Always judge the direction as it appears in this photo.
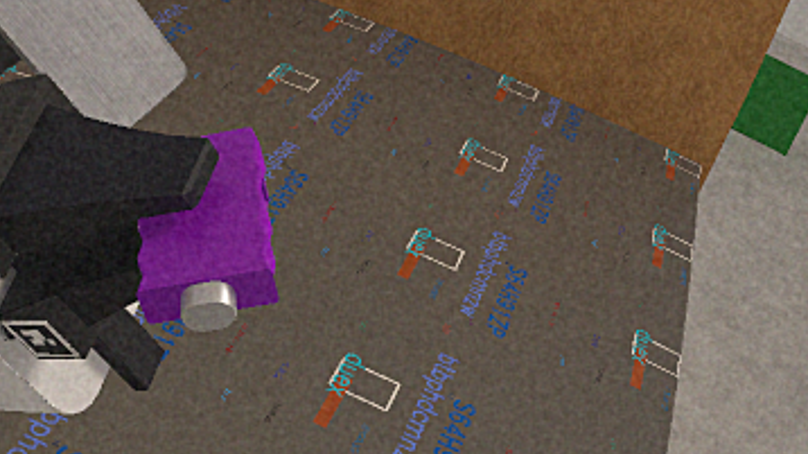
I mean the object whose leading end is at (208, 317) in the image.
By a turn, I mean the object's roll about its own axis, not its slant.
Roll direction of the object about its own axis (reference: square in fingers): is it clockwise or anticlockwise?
Clockwise

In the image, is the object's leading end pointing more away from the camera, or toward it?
Toward

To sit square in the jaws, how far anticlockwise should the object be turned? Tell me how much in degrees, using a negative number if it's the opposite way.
17
